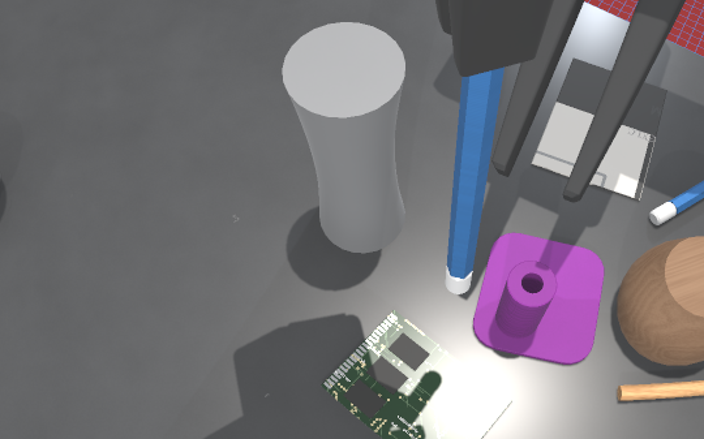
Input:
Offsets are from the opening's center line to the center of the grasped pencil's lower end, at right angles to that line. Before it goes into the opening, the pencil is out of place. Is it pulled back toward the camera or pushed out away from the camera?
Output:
Pulled back

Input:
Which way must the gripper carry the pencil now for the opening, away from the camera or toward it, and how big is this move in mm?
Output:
Away from the camera, 22 mm.

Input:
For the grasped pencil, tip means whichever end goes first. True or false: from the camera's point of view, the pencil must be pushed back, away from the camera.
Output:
True

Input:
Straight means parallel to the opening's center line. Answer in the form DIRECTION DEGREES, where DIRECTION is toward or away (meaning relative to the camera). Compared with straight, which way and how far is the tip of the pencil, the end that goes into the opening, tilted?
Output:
toward 2.2

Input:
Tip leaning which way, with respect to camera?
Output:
Toward the camera.

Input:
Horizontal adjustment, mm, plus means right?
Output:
24 mm
